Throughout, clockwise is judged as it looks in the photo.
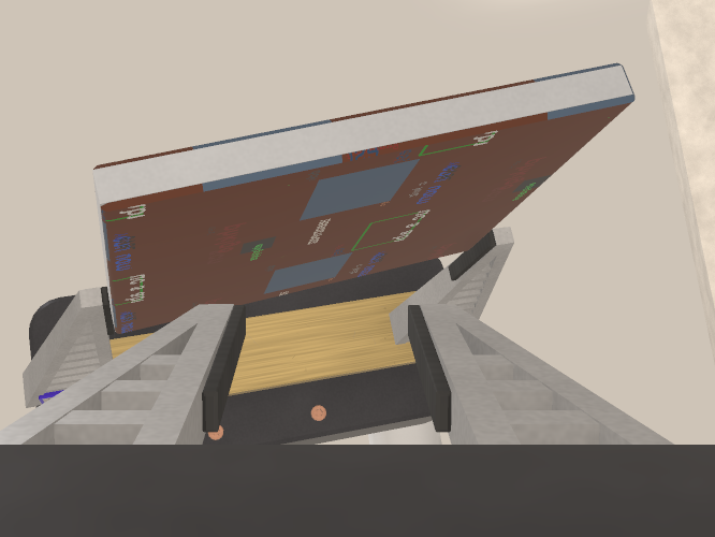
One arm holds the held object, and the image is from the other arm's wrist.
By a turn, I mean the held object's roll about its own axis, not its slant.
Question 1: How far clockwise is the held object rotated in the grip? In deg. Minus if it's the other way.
-5

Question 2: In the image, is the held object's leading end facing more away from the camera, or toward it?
Toward

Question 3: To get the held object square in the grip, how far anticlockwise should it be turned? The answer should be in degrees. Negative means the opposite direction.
-5
